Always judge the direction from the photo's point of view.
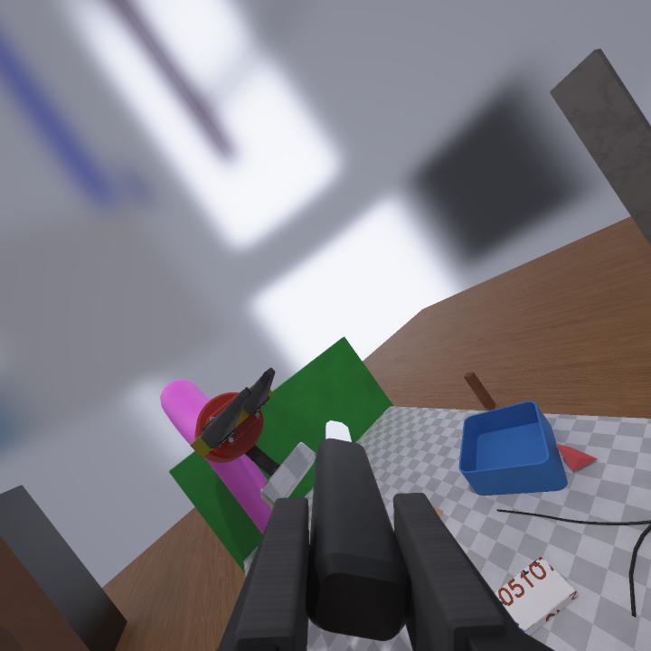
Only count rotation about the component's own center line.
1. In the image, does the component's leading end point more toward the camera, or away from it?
away

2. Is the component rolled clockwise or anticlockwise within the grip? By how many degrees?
clockwise, 12.6°

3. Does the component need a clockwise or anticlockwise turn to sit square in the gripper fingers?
anticlockwise
